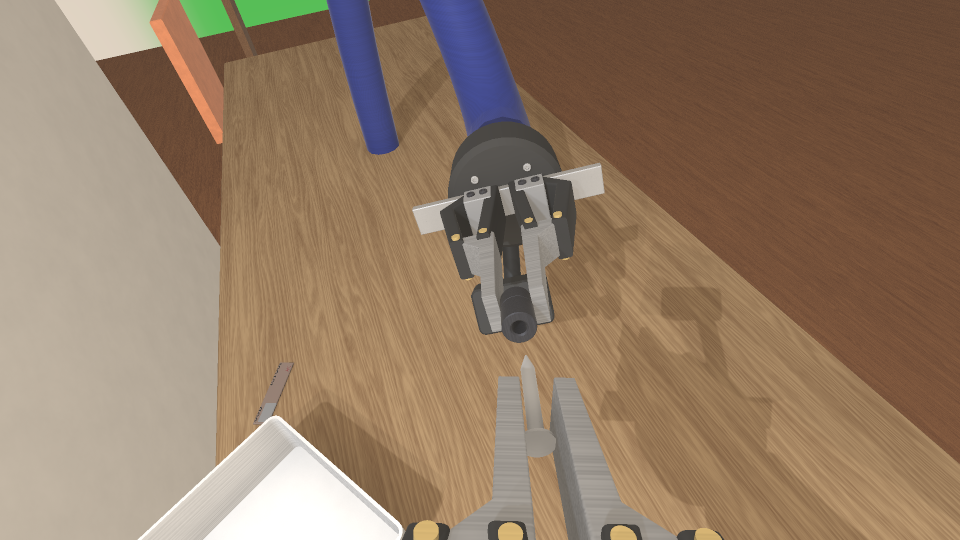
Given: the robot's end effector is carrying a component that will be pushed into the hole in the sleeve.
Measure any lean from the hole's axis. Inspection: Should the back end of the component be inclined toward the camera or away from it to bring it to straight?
The back end should be inclined 4° toward the camera.

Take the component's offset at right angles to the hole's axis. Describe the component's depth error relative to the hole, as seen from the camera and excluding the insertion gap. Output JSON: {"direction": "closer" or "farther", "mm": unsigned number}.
{"direction": "closer", "mm": 3.9}

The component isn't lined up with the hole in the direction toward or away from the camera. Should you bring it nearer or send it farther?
Farther

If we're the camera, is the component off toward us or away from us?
toward us

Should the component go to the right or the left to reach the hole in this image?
The left

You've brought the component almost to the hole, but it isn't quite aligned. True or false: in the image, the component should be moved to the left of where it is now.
True
